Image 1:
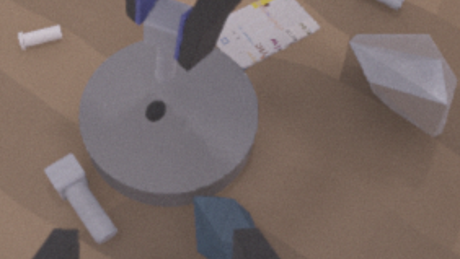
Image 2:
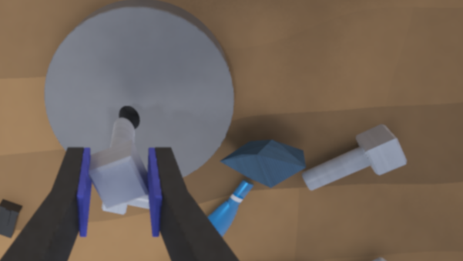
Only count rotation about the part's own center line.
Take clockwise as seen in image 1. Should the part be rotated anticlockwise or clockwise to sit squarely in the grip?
Clockwise

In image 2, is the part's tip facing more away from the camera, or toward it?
Away

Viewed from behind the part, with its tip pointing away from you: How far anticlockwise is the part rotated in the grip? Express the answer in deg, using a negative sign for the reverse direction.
+24

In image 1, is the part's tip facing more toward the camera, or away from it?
Away

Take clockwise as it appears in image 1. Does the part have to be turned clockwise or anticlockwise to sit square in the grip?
Clockwise
